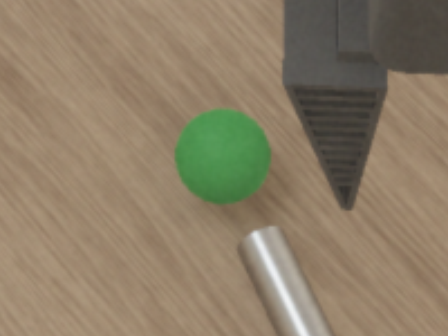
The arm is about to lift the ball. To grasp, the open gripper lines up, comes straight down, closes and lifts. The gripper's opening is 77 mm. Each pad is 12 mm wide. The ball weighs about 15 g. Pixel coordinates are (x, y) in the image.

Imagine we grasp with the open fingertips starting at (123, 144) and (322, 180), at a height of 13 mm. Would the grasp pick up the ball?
Yes
